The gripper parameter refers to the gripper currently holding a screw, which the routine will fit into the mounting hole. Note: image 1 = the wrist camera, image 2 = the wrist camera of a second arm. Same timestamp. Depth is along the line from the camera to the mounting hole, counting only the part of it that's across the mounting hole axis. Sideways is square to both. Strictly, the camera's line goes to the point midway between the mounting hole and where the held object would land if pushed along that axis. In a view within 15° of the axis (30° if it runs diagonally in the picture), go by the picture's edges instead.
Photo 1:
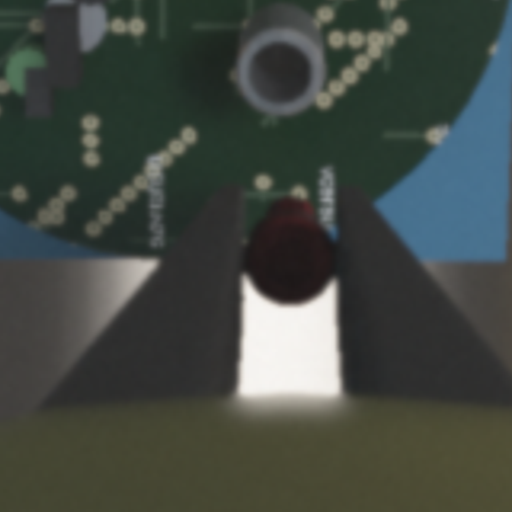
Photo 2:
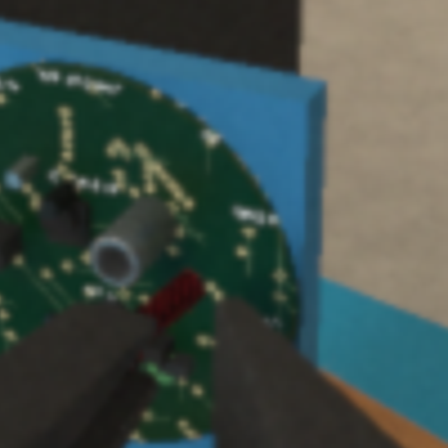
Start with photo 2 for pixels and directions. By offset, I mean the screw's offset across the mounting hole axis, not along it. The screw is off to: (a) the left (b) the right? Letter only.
b

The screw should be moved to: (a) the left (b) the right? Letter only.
a

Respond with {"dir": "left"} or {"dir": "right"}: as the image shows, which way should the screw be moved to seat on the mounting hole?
{"dir": "left"}

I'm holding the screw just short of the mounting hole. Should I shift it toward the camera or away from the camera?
I should shift it away from the camera.

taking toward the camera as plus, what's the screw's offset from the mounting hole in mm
+10.6 mm

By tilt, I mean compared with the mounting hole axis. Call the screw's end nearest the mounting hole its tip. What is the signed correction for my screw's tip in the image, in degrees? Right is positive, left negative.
-7°

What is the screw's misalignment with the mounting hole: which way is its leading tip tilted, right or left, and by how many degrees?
Right, 7 degrees

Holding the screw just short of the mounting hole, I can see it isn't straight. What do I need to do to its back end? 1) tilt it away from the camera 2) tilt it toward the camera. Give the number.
2

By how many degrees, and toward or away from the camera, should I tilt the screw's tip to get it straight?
5 degrees, away from the camera.
